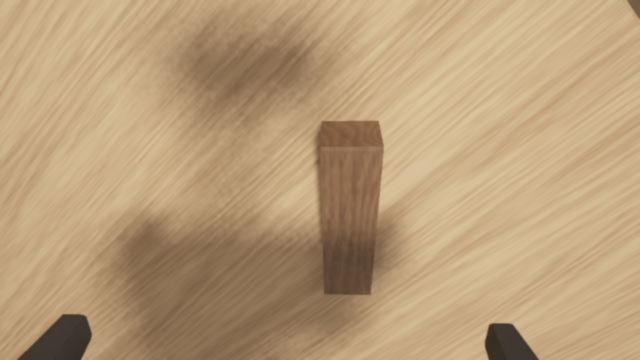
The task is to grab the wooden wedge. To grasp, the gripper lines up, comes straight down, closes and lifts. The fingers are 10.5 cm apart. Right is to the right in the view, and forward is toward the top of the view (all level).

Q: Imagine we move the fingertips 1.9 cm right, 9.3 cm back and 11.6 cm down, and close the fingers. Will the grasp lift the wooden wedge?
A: No.

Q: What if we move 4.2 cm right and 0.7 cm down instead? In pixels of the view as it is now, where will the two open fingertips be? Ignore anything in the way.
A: [250, 307] and [633, 315]
